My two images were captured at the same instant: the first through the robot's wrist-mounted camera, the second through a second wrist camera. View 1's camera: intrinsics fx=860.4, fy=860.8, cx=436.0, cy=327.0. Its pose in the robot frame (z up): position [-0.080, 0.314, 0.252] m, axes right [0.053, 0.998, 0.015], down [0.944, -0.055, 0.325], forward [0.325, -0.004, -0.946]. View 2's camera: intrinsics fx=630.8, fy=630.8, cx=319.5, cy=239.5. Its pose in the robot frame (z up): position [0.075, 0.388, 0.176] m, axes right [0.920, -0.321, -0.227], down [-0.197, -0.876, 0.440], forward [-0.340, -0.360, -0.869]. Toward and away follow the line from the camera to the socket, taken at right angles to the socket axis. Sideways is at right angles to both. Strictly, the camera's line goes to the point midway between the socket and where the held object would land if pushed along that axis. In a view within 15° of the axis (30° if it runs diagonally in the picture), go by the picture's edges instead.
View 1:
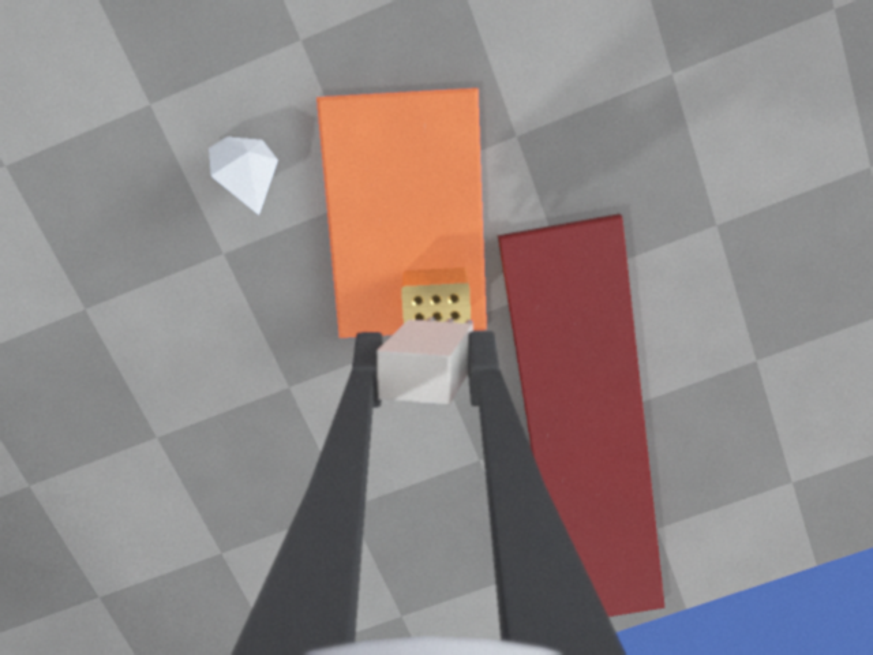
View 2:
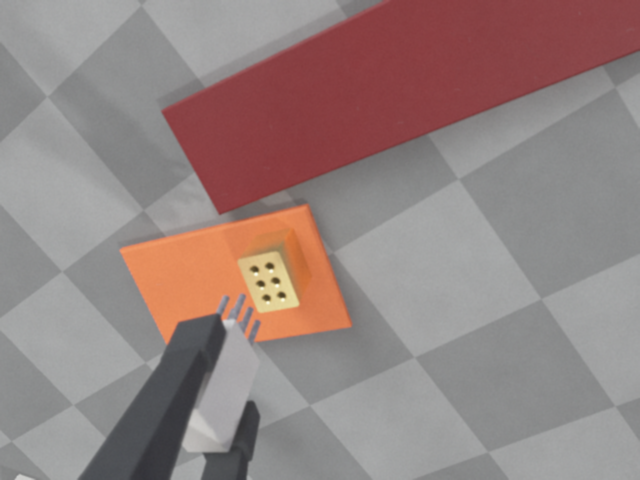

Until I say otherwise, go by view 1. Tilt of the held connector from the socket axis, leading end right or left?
right
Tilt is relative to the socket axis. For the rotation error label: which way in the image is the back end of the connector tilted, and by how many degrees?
Left, 14°
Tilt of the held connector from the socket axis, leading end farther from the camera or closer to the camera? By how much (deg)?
farther, 4 deg
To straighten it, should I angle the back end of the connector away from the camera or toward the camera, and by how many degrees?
Away from the camera, 4 degrees
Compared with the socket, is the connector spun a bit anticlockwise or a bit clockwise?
clockwise
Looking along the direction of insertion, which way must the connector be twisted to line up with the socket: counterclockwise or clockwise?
counterclockwise
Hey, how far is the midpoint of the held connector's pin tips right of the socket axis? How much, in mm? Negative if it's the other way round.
3.2
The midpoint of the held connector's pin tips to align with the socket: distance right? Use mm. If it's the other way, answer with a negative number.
-3.2
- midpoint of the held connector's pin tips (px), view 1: [449, 331]
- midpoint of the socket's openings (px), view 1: [436, 308]
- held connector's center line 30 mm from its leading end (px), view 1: [422, 366]
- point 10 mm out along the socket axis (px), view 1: [437, 319]
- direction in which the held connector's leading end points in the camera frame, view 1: [0.22, -0.26, 0.94]
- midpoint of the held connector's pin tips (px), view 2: [242, 309]
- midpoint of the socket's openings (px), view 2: [268, 283]
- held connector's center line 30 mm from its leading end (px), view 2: [204, 402]
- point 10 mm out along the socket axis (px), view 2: [257, 300]
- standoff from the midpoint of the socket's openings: 20.0 mm
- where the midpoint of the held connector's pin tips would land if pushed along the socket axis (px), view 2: [264, 274]
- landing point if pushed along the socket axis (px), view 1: [447, 307]
